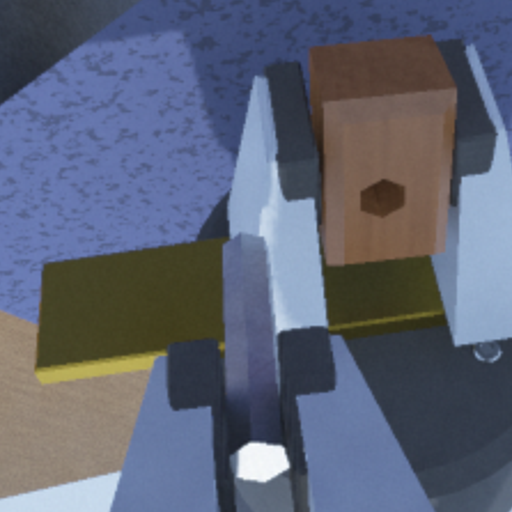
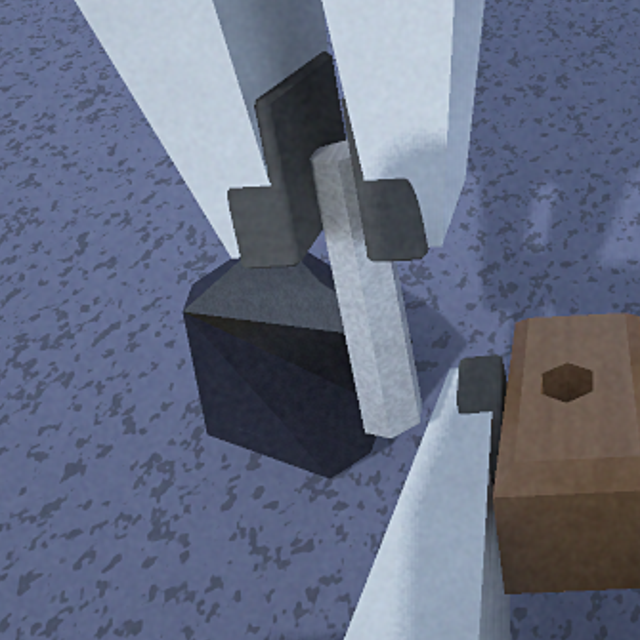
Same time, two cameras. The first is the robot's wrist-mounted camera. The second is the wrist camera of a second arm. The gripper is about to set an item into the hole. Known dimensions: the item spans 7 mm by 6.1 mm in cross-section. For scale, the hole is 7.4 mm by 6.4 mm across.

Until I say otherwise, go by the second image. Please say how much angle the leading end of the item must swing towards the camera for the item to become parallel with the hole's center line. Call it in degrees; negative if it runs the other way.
-3
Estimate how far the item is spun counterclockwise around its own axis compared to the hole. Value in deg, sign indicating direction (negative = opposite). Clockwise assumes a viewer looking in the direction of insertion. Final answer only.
8
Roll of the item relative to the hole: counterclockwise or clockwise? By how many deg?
8 degrees counterclockwise
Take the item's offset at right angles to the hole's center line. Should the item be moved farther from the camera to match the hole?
Yes
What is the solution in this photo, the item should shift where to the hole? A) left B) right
B
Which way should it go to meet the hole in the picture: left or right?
Right
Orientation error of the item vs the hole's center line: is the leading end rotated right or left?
Right
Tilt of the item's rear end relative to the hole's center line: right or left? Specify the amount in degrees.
2 degrees left
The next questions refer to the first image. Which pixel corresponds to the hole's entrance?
[382, 198]
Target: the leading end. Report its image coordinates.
[246, 250]
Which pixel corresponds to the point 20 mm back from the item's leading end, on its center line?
[252, 365]
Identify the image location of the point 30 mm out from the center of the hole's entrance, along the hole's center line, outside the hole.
[440, 381]
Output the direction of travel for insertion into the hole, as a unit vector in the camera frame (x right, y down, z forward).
[-0.10, -0.53, 0.85]
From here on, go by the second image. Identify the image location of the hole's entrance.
[567, 382]
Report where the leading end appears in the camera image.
[394, 417]
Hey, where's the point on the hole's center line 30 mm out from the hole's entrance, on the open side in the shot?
[549, 156]
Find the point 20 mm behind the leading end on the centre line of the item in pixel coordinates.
[364, 261]
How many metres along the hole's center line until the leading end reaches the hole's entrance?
0.0011 m
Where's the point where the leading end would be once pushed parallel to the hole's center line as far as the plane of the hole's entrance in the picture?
[395, 425]
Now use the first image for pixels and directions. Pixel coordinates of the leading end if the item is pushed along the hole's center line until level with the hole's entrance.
[245, 244]
